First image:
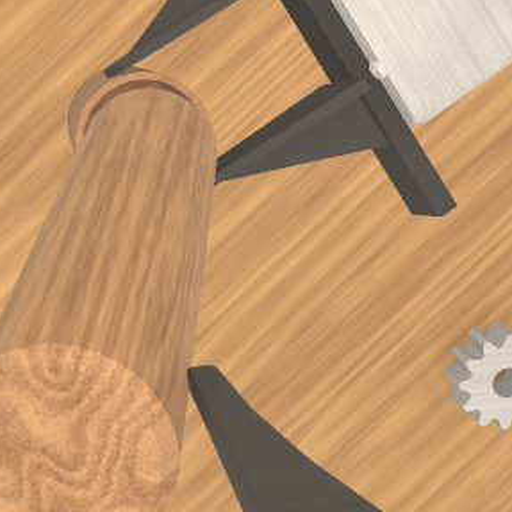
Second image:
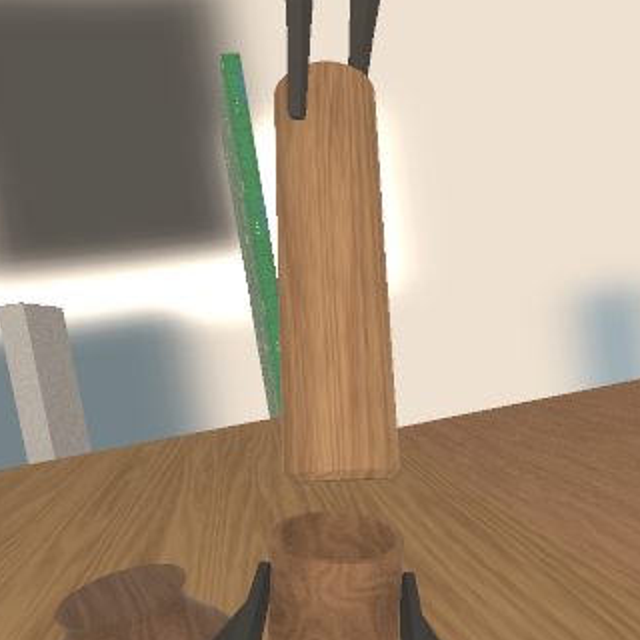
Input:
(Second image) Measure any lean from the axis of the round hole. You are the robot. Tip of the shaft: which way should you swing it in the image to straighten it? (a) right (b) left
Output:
b

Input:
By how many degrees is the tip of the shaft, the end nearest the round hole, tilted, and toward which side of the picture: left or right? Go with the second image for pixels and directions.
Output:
6° to the right

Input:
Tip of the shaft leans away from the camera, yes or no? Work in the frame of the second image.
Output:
No

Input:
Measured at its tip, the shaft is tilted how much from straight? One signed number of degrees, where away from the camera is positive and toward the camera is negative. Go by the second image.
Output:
-18°

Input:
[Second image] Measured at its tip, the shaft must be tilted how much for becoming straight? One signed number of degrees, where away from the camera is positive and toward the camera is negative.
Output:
+18°
